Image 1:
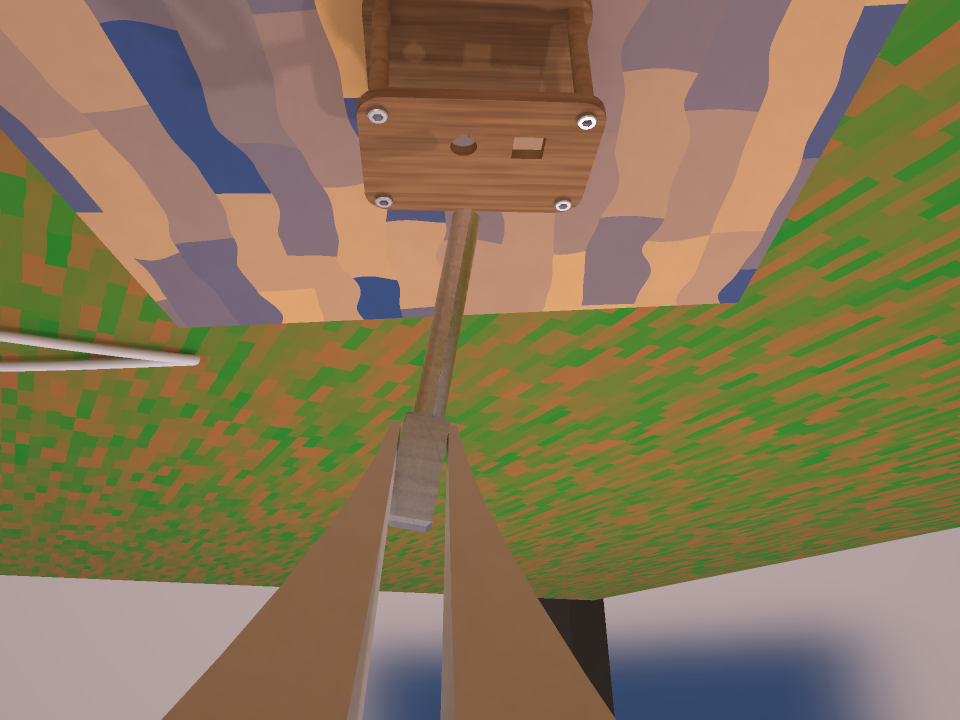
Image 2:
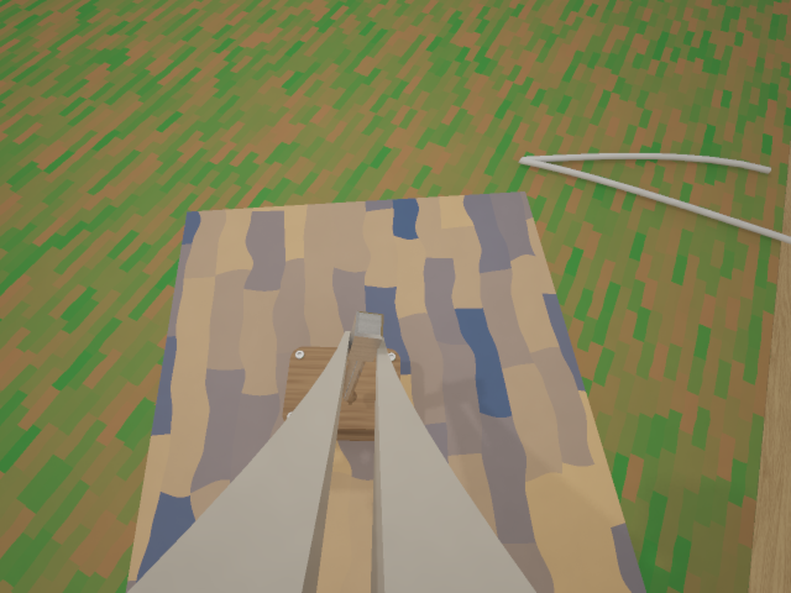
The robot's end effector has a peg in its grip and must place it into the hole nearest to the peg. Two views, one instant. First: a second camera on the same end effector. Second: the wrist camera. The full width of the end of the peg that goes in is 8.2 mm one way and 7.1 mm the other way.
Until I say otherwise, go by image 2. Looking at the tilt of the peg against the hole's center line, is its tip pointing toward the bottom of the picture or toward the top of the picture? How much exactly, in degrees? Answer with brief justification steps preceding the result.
Tip at (346, 391)
50 mm back along its center line: (359, 353)
If it were straight, that would be at (336, 358)
The difference has a component of 6.0 px toward the top of the picture
At about 2.37 px/mm, that's 6.0 / 2.37 = 2.5 mm
Its tail end leans asin(2.5 / 50) = 3° that way, so its tip points toward the bottom of the picture
=> Down, 3 degrees
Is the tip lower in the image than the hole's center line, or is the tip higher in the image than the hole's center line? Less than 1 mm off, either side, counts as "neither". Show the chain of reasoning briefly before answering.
Tip at (346, 391), hole at (350, 396)
Gap along the axis ≈ 25.9 mm
Pushed straight in, it lands at (350, 404)
Its miss has a component of 7.5 px toward the bottom of the picture
Scale that way ≈ 1.79 px/mm
Offset = 7.5 / 1.79 = 4.2 mm
=> Lower
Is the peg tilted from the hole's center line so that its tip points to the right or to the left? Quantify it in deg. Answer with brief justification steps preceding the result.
Tip at (346, 391)
50 mm back along its center line: (359, 353)
If it were straight, that would be at (336, 358)
The difference has a component of 22.6 px to the right
At about 2.49 px/mm, that's 22.6 / 2.49 = 9.1 mm
Its tail end leans asin(9.1 / 50) = 10° that way, so its tip points to the left
=> Left, 10 degrees
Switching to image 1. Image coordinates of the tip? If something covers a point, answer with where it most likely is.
(466, 217)
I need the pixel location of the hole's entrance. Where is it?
(463, 146)
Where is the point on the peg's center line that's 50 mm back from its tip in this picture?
(430, 404)
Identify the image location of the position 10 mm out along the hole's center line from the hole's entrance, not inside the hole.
(464, 176)
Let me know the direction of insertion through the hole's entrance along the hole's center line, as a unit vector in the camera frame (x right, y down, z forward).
[-0.03, -0.91, 0.41]
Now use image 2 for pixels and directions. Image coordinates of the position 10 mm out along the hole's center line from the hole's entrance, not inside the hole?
(349, 391)
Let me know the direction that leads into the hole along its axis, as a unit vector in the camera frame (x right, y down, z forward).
[-0.02, 0.46, 0.89]
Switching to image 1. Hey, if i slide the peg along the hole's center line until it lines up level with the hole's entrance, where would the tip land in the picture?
(464, 136)
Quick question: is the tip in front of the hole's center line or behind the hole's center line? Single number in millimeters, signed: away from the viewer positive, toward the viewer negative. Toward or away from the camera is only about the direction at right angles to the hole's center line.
-4.2
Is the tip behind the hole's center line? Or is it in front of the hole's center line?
In front
